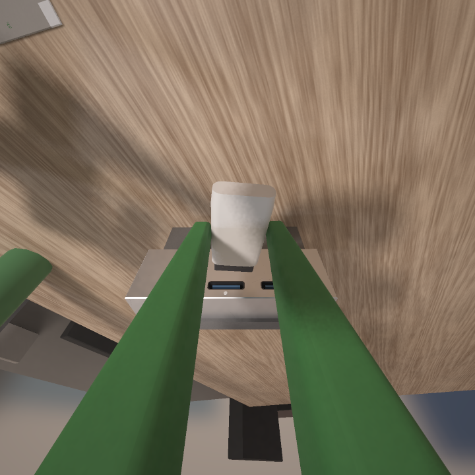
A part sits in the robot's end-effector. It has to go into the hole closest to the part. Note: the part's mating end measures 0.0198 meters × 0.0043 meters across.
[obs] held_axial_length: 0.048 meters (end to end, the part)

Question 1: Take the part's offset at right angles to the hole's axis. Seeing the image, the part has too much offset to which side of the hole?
The right
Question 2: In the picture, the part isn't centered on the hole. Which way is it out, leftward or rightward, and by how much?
Rightward, 4.6 mm
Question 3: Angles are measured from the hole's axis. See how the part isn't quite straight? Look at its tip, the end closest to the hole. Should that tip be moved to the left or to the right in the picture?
Right
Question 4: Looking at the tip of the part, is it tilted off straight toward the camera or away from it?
Away
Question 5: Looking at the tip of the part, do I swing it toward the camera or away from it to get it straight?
Toward
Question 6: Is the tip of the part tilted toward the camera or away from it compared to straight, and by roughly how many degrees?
Away from the camera, 8°
